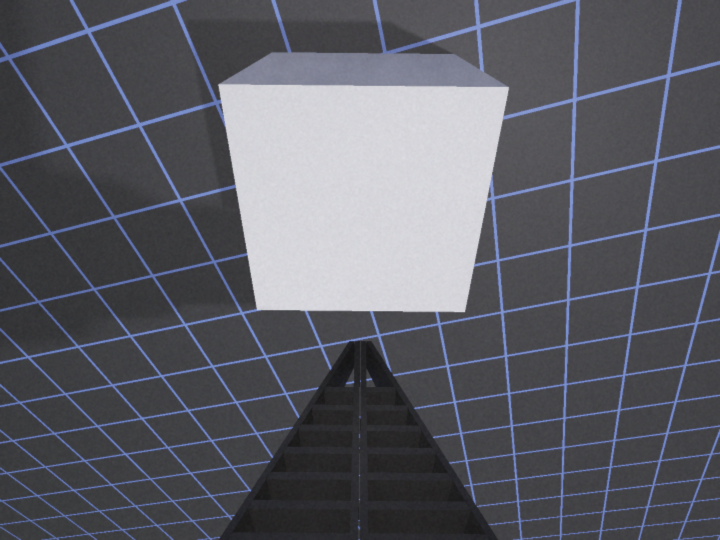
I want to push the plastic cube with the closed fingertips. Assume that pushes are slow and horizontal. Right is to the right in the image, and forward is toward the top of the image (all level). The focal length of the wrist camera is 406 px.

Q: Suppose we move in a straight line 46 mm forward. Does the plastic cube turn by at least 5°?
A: No

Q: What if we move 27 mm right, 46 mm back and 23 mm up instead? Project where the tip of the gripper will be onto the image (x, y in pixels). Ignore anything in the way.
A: (446, 511)
